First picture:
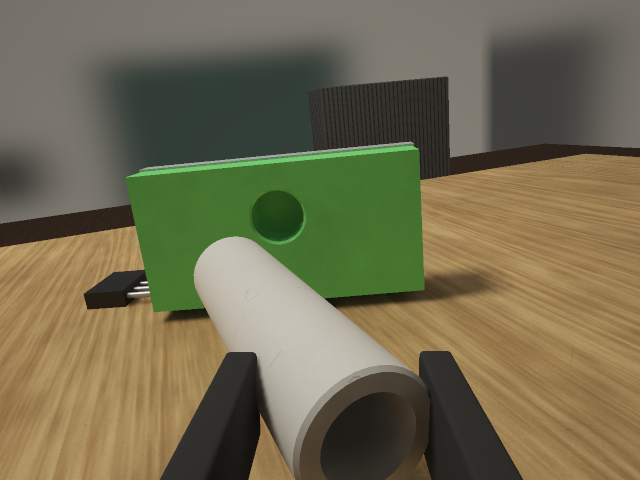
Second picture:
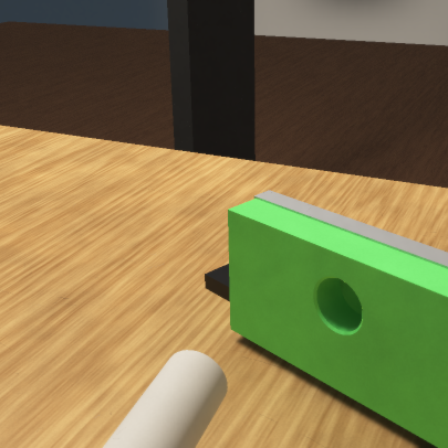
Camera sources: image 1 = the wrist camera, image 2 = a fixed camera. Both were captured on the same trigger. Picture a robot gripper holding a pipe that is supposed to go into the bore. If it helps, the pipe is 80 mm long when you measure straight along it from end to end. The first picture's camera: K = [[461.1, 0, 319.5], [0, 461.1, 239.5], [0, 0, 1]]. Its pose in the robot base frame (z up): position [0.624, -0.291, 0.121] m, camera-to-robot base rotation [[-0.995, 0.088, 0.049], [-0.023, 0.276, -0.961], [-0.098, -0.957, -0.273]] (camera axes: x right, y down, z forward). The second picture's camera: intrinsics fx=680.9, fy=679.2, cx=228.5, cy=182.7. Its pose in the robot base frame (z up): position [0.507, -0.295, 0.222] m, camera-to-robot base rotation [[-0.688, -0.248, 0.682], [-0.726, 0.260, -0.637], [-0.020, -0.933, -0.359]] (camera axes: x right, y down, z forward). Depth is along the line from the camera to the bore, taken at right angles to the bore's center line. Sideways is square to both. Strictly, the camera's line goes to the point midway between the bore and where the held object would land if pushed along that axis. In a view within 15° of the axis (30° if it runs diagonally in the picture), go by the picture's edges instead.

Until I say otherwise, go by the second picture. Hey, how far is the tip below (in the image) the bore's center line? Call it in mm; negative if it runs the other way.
-3.3
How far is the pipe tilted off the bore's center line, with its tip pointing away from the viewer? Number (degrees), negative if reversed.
18
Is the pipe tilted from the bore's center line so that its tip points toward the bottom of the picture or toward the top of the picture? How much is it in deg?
Up, 18 degrees
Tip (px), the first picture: (233, 274)
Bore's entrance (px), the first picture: (277, 216)
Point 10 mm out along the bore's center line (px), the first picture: (274, 222)
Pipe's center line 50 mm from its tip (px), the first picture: (294, 349)
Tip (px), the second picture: (196, 378)
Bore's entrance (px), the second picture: (337, 305)
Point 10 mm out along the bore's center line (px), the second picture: (321, 315)
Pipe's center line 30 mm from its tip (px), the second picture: (156, 438)
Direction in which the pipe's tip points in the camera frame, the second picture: [0.36, -0.36, 0.86]
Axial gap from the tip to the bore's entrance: 70.6 mm
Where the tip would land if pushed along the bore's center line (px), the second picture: (327, 301)
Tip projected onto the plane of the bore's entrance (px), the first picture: (266, 218)
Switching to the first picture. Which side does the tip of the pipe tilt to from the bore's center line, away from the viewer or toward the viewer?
Away
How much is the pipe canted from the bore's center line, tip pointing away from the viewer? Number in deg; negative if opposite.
14
